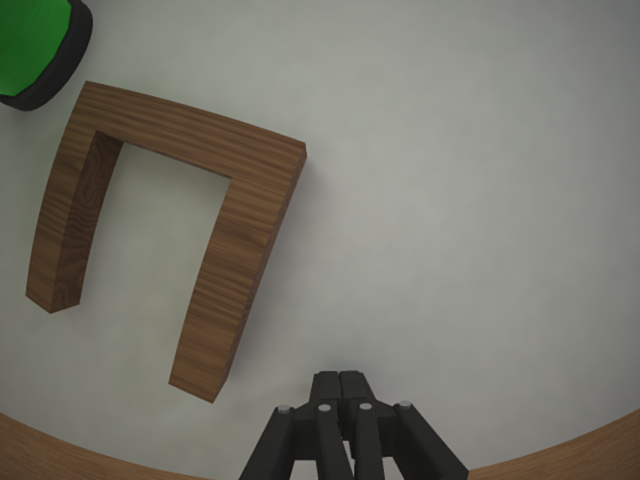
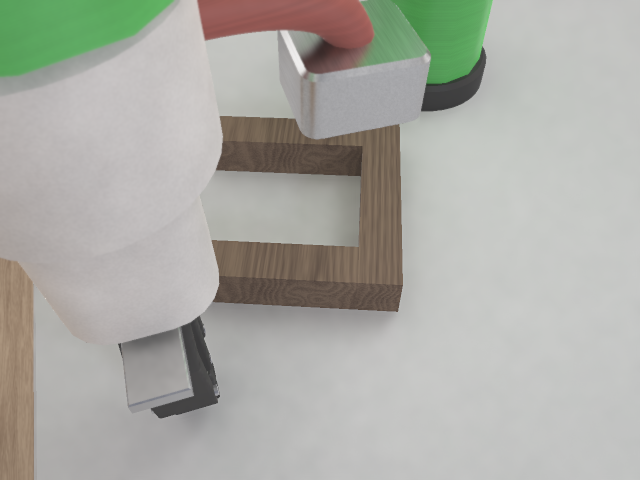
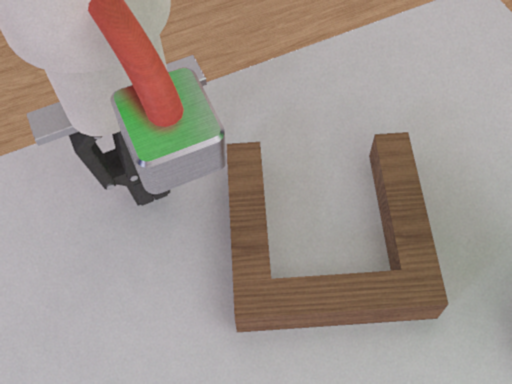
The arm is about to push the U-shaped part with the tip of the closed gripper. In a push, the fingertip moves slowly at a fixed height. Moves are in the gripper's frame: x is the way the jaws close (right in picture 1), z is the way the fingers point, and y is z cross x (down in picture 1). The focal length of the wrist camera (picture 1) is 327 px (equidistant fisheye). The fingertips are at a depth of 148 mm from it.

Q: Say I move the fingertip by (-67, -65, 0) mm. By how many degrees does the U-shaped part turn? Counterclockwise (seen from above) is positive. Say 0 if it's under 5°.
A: 0

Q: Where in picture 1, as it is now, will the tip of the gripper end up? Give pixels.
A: (195, 259)
